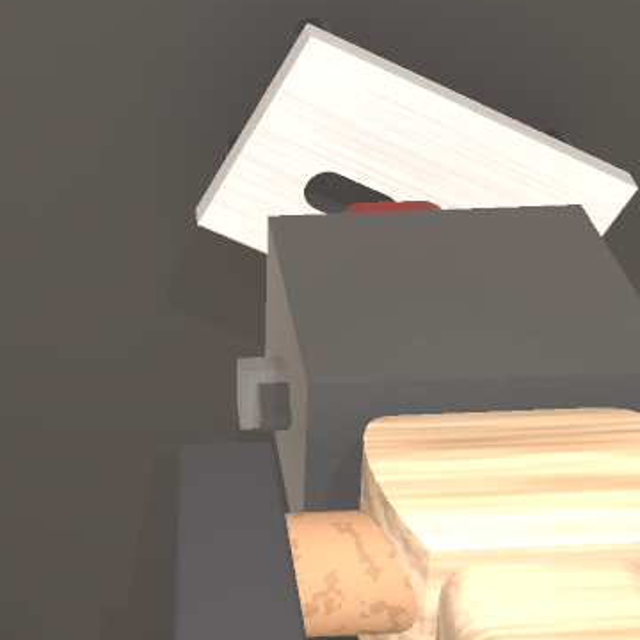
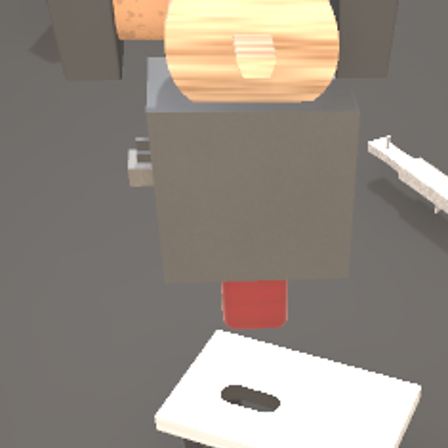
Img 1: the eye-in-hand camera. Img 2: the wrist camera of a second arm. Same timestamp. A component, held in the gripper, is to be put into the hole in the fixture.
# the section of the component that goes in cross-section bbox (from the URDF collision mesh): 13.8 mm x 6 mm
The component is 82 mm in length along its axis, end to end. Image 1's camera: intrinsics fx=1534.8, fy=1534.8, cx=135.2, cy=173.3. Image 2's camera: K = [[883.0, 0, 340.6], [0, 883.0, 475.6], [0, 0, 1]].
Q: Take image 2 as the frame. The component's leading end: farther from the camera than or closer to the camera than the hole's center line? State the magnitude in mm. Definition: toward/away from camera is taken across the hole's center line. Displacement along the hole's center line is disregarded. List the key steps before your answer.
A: Image 2: tip at (255, 320), hole at (250, 398)
Image 1: tip at (390, 221), hole at (351, 202)
Let g be the gap along the axis, d the offset away from image 2's camera, and s the offset to the right in image 2
s ≈ 2.1 mm
In image 2 it looks 16.6 mm out along the axis: 0.72 g + 0.7 d - 0.01 s = 16.6
In image 1 it looks 3.6 mm out along the axis: 0.52 g - 0.81 d + 0.25 s = 3.6
Solving: g = 16.5 mm, d = 6.8 mm
=> 6.8 mm farther

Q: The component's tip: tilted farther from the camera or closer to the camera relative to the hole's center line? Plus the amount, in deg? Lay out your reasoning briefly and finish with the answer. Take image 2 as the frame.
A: Tip at (255, 320)
50 mm back along its center line: (250, 85)
If it were straight, that would be at (244, 90)
The difference has a component of 6.0 px farther from the camera
At about 2.75 px/mm, that's 6.0 / 2.75 = 2.2 mm
Its back end leans asin(2.2 / 50) = 3° that way, so its tip points closer to the camera
=> 3° closer

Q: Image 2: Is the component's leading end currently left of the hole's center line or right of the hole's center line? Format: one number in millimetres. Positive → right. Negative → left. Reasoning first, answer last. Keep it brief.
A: Tip at (255, 320), hole at (250, 398)
Gap along the axis ≈ 16.4 mm
Pushed straight in, it lands at (258, 377)
Its miss has a component of 9.2 px right
Scale that way ≈ 4.45 px/mm
Offset = 9.2 / 4.45 = 2.1 mm
=> 2.1

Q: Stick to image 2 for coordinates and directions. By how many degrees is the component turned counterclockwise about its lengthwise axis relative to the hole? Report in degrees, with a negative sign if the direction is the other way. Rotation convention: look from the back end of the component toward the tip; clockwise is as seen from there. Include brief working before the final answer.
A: Across its tip, its midline runs from (225, 321) to (285, 319)
Matched to the hole, that would run from (228, 313) to (283, 328)
So it's rolled about 28° counterclockwise
=> 28
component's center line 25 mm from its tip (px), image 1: (432, 330)
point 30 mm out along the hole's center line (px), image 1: (386, 329)
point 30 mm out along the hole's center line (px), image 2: (243, 289)
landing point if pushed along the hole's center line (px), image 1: (371, 158)

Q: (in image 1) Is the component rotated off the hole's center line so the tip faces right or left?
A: left

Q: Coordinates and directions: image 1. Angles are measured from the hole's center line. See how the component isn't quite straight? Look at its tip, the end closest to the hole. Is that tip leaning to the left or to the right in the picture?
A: Left
